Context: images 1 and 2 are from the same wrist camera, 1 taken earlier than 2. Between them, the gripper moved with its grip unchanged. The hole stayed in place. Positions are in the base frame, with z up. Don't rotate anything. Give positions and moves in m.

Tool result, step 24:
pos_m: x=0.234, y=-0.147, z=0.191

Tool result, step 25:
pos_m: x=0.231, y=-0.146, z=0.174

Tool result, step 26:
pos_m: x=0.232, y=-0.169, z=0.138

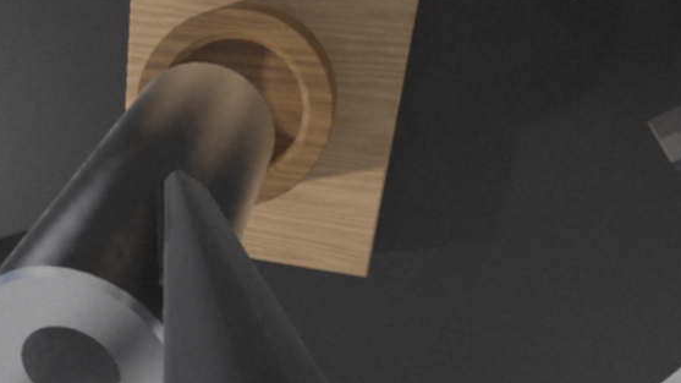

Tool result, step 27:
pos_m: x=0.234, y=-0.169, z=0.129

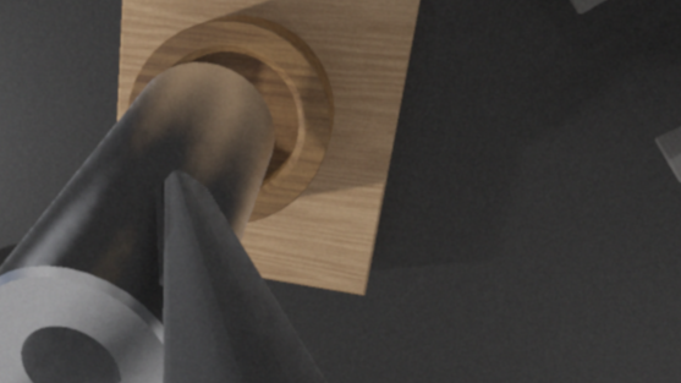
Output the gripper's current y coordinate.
-0.169 m
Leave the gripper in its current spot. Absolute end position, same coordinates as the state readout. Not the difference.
x=0.234, y=-0.169, z=0.129
